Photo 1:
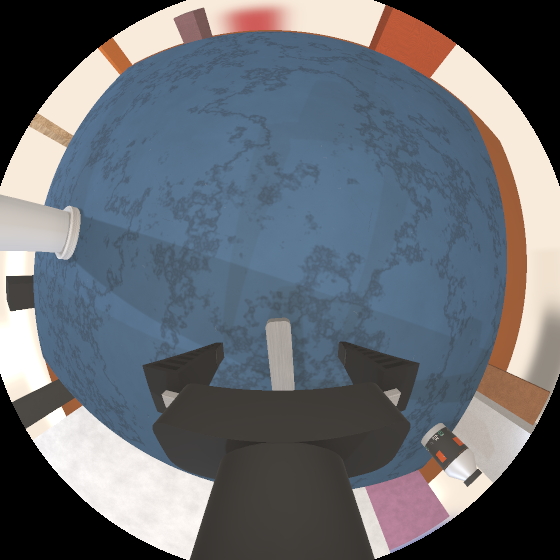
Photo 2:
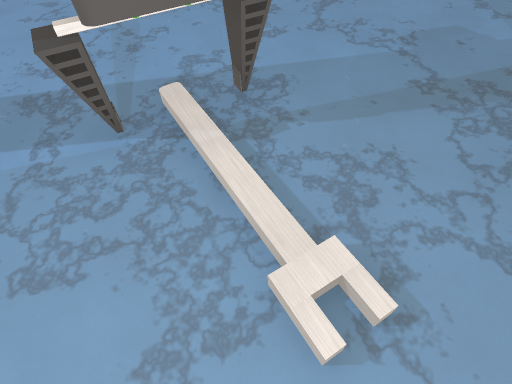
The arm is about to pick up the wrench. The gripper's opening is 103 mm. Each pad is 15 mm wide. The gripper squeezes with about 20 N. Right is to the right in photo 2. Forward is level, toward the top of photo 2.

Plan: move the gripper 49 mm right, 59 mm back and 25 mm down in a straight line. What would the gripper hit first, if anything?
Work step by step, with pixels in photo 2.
Path of the gripper's tip: (182, 106) to (240, 175)
Height above the table: 7 mm to -18 mm
After 22 mm, a finger hits the table at (249, 100).
Answer: The table
